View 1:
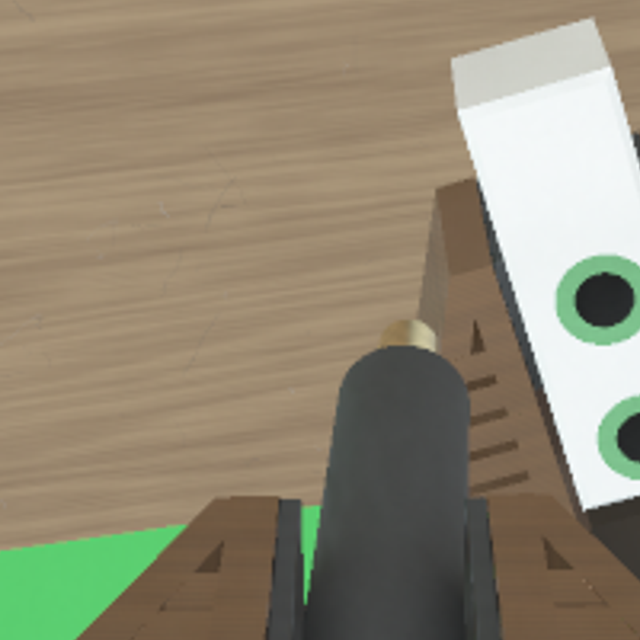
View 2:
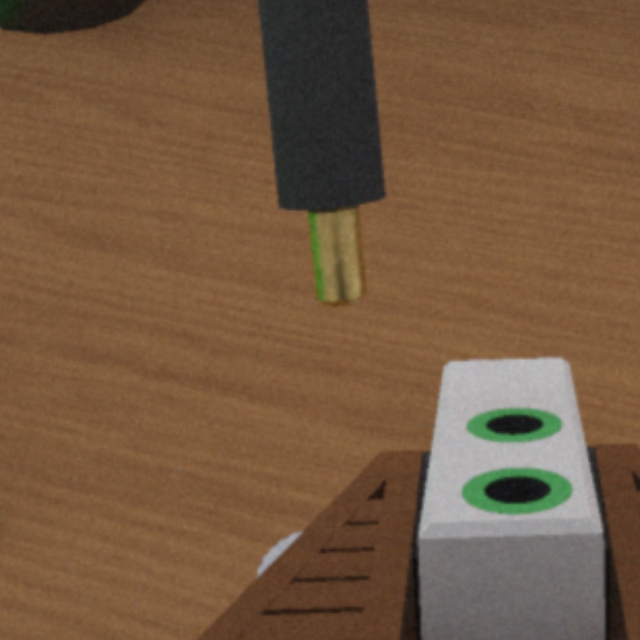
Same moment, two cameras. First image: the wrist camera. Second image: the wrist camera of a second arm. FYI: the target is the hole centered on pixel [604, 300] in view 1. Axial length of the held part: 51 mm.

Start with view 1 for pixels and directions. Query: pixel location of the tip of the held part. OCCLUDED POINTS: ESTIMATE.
(409, 342)
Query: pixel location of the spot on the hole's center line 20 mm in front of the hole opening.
(633, 405)
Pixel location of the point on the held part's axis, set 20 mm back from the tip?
(398, 461)
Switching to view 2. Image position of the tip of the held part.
(342, 302)
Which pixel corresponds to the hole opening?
(514, 424)
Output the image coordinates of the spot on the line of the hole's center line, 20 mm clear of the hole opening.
(509, 231)
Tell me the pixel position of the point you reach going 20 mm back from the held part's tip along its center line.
(324, 117)
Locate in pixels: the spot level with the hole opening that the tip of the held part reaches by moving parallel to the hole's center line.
(346, 405)
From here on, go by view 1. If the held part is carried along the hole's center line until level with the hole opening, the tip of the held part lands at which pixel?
(406, 285)
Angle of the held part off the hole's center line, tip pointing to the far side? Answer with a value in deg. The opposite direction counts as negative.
1
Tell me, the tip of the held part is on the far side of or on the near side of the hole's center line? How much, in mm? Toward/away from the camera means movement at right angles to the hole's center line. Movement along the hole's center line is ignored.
4.7 mm to the near side
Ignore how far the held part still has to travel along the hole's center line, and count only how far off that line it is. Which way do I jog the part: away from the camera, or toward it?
away
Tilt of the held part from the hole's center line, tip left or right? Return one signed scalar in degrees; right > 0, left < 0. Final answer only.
3
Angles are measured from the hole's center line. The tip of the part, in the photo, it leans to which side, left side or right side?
right
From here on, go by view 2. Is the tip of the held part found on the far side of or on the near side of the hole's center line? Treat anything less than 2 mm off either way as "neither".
Far side
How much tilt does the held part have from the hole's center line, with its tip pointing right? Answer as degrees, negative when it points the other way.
3
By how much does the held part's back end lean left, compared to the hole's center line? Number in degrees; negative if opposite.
3
